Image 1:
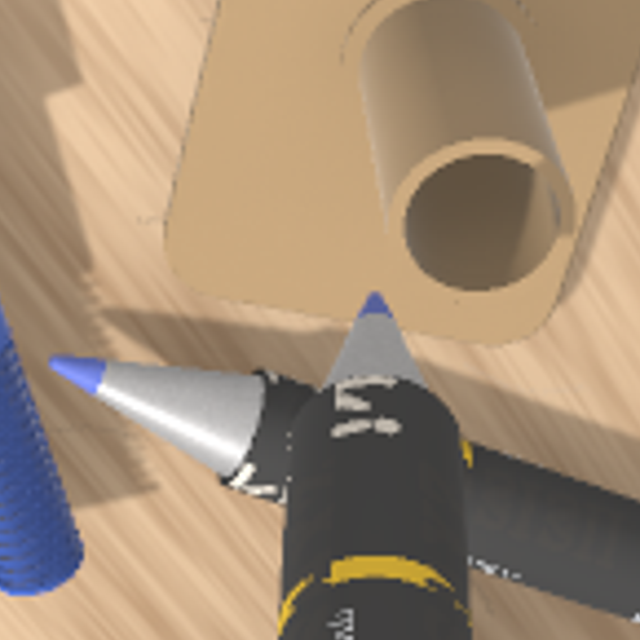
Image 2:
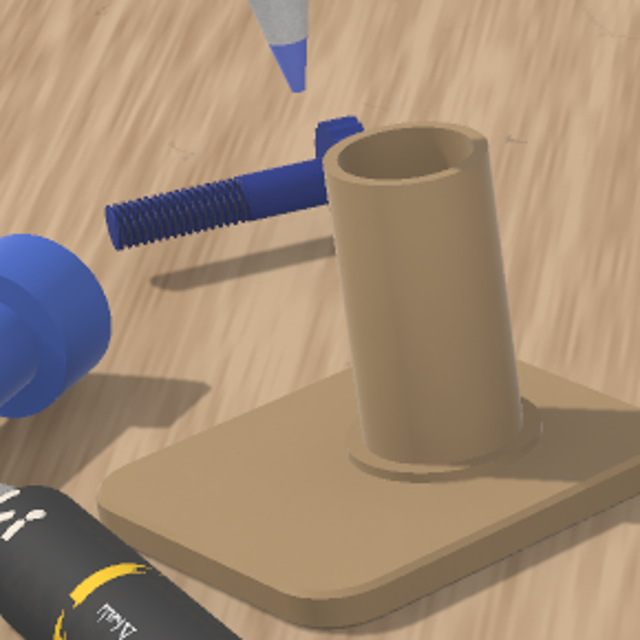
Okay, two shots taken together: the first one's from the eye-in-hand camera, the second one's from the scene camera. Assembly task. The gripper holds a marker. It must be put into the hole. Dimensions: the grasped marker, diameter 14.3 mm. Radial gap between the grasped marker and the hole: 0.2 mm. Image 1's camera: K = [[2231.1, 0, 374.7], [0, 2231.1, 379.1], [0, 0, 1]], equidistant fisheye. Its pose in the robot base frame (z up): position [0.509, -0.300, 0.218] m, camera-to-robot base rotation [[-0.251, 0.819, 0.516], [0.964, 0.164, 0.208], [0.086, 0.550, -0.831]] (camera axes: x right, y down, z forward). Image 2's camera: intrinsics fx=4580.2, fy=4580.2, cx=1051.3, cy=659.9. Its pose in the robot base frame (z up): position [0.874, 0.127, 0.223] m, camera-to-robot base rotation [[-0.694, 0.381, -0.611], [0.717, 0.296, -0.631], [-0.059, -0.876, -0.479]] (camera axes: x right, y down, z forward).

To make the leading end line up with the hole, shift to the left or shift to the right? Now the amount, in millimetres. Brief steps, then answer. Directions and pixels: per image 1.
Leading end at [375, 298], hole at [482, 223]
Gap along the axis ≈ 6.9 mm
Pushed straight in, it lands at [368, 260]
Its miss has a component of 118.6 px to the left
Scale that way ≈ 10.73 px/mm
Offset = 118.6 / 10.73 = 11.1 mm
Answer: Right, 11.1 mm

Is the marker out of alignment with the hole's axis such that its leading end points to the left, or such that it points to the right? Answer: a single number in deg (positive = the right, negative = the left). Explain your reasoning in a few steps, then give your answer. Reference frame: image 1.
Leading end at [375, 298]
30 mm back along its center line: [375, 494]
If it were straight, that would be at [407, 494]
The difference has a component of 31.4 px to the left
At about 12.55 px/mm, that's 31.4 / 12.55 = 2.5 mm
Its tail end leans asin(2.5 / 30) = 5° that way, so its leading end points to the right
Answer: 5

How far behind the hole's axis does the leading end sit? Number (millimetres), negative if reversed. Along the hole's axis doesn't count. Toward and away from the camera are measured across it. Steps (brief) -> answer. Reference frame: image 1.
Image 1: leading end at [375, 298], hole at [482, 223]
Image 2: leading end at [298, 90], hole at [405, 153]
Let g be the gap along the axis, d the offset away from image 1's camera, and s the offset to the right in image 1
s ≈ -11.1 mm
In image 1 it looks 4.2 mm out along the axis: 0.51 g + 0.86 d + 0.05 s = 4.2
In image 2 it looks 7.9 mm out along the axis: 0.93 g - 0.32 d - 0.18 s = 7.9
Solving: g = 6.9 mm, d = 1.5 mm
Answer: 1.5

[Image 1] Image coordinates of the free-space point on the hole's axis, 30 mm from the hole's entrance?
[528, 403]

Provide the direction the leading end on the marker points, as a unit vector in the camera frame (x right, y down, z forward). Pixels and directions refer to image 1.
[0.00, -0.55, 0.84]

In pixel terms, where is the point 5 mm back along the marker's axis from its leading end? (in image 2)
[289, 46]

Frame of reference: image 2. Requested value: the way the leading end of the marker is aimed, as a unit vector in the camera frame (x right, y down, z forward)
[0.13, 0.89, 0.44]

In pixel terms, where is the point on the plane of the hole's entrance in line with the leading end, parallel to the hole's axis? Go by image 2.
[307, 150]

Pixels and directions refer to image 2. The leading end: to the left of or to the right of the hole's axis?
Left

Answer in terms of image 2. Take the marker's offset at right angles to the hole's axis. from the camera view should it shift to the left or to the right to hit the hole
to the right
